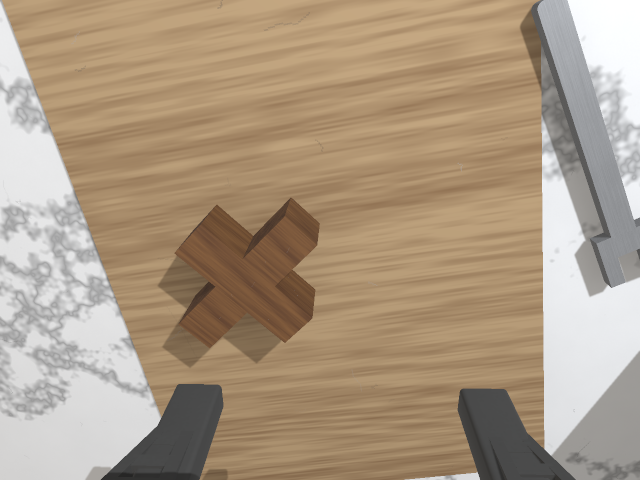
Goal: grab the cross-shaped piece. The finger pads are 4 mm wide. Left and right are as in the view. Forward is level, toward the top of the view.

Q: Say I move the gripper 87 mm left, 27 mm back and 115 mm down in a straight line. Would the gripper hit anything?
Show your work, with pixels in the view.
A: Path of the gripper's tip: (339, 397) to (164, 279)
Height above the table: 161 mm to 46 mm
Nothing is in the way.
Answer: No
